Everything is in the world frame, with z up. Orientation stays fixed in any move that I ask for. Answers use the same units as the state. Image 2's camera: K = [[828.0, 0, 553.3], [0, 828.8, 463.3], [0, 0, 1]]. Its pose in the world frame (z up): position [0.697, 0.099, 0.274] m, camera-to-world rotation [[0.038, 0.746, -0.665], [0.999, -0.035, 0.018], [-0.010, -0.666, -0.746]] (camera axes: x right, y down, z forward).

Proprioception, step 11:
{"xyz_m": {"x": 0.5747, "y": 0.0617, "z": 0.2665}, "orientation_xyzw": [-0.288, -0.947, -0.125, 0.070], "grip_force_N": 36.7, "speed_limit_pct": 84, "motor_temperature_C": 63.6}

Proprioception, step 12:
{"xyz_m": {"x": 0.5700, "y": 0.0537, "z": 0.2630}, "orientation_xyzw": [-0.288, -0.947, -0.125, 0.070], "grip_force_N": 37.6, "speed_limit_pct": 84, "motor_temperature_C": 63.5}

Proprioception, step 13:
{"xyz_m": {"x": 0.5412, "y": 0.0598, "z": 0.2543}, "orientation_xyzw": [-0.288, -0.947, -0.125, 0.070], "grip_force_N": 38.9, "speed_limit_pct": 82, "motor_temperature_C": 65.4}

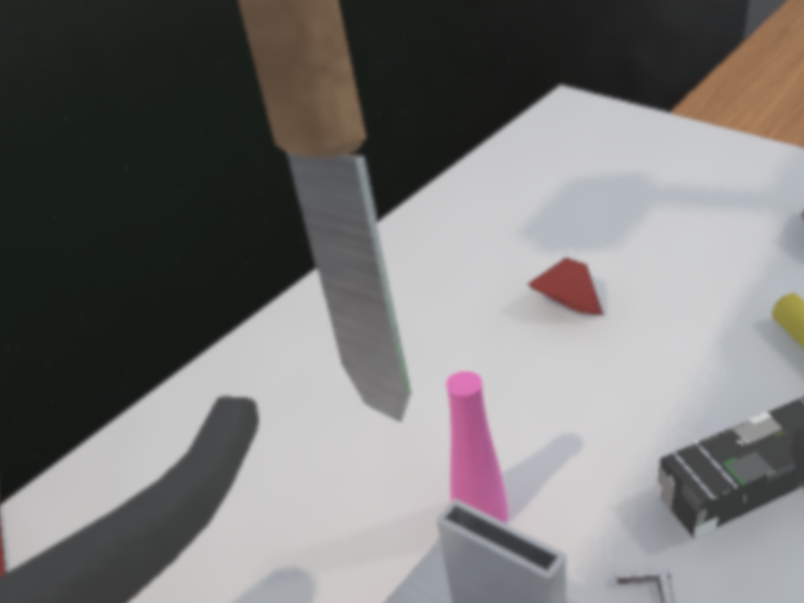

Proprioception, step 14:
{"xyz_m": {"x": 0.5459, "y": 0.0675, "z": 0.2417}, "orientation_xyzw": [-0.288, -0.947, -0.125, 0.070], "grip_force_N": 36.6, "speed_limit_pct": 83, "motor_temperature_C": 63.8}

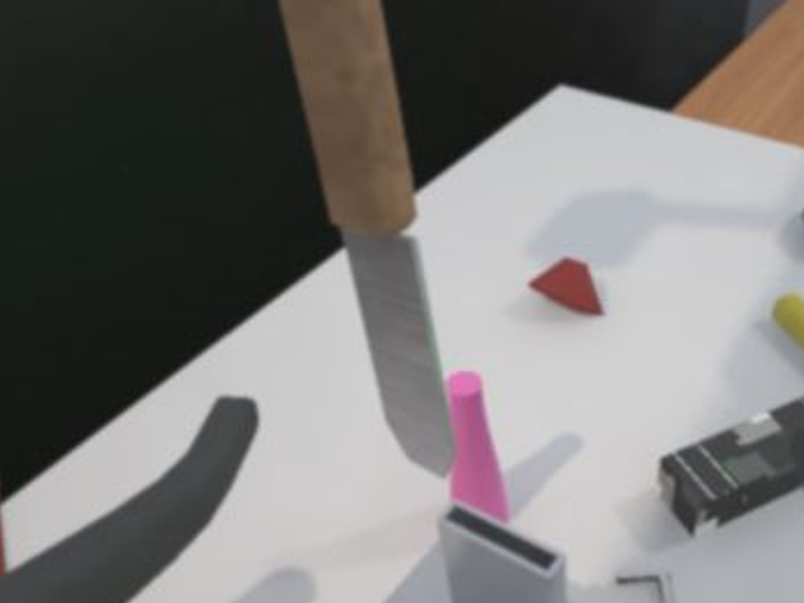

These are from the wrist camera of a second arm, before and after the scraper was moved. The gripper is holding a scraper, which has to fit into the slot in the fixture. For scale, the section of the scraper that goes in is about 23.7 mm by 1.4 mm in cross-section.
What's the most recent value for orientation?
[-0.288, -0.947, -0.125, 0.070]
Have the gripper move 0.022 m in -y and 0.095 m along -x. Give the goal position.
{"x": 0.4509, "y": 0.0455, "z": 0.2417}
